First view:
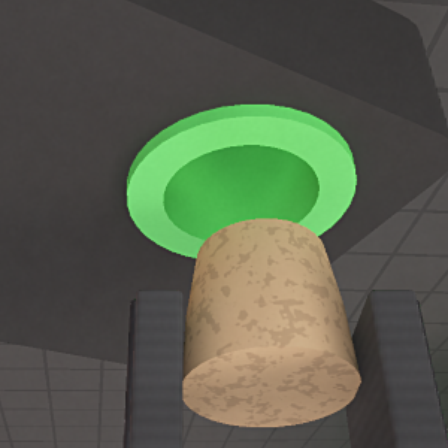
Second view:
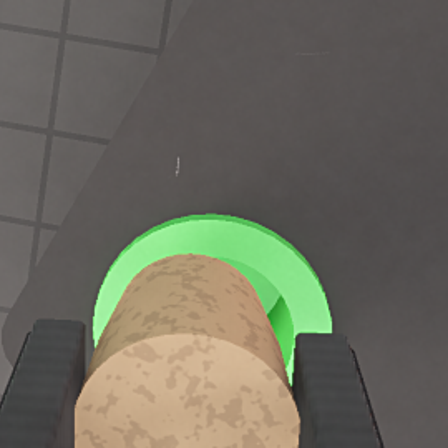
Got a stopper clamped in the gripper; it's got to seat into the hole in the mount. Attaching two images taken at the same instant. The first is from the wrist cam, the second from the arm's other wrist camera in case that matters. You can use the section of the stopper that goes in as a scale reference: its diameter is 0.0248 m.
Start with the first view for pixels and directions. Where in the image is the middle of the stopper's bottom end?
[260, 260]
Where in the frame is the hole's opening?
[240, 198]
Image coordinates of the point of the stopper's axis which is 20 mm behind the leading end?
[268, 367]
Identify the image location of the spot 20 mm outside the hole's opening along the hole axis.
[251, 305]
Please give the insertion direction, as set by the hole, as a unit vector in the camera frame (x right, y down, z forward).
[-0.04, -0.88, 0.48]
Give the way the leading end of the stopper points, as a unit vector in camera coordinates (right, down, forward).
[0.00, -0.84, 0.54]
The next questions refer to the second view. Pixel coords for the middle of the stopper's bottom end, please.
[190, 321]
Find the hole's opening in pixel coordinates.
[211, 334]
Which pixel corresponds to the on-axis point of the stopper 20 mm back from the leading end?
[186, 414]
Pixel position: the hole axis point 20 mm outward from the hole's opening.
[205, 412]
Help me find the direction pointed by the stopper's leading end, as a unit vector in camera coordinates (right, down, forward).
[0.04, -0.21, 0.98]
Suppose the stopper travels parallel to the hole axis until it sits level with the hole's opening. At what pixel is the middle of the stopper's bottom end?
[193, 295]
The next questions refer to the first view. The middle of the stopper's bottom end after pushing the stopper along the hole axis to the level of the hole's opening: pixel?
[255, 220]
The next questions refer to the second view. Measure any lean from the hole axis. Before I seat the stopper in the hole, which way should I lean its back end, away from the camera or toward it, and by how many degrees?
Toward the camera, by 4 degrees.
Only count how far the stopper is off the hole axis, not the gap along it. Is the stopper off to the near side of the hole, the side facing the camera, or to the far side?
near
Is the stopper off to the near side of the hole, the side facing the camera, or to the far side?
near
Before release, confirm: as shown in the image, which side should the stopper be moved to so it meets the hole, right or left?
Right
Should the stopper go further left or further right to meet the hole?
right
